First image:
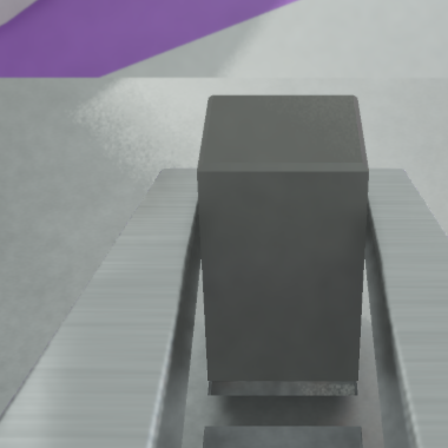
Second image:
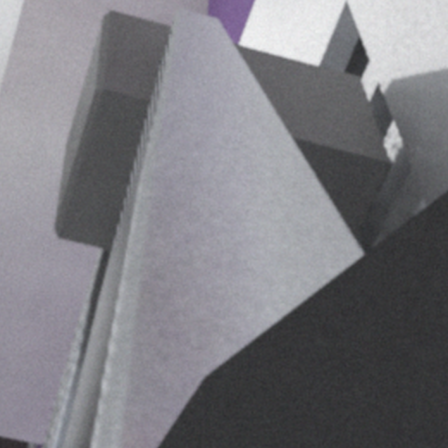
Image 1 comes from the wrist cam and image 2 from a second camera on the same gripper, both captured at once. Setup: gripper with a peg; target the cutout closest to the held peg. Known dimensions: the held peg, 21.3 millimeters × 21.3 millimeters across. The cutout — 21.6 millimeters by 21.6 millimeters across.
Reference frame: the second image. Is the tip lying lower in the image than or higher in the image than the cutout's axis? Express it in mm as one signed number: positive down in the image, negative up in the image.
-0.1
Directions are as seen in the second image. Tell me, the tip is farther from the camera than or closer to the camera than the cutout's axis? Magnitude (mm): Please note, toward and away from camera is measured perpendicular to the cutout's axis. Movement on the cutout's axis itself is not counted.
0.1 mm farther
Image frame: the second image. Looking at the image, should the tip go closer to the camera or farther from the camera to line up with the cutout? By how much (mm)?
0.1 mm closer
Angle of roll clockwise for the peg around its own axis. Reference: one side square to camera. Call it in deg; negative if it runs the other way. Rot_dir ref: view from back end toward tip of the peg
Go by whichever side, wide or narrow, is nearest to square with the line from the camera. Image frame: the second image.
30
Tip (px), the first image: (282, 336)
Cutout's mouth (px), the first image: (282, 346)
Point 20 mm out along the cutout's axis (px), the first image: (282, 237)
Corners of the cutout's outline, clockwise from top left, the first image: (216, 303), (349, 303), (358, 395), (207, 395)
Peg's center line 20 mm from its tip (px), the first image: (282, 226)
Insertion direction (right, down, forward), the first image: [0.00, 0.86, 0.51]
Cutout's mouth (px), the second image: (361, 190)
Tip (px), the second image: (347, 186)
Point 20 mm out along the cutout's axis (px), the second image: (214, 153)
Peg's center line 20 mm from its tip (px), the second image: (200, 149)
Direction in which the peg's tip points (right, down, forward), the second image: [0.96, 0.24, 0.14]
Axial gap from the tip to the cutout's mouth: 1.9 mm
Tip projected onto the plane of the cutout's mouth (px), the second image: (361, 190)
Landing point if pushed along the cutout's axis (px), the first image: (282, 346)
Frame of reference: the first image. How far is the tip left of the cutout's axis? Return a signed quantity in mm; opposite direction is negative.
0.0
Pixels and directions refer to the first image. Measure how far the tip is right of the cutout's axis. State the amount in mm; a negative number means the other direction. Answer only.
0.0
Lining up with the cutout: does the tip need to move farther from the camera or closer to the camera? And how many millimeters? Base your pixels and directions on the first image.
0.1 mm closer
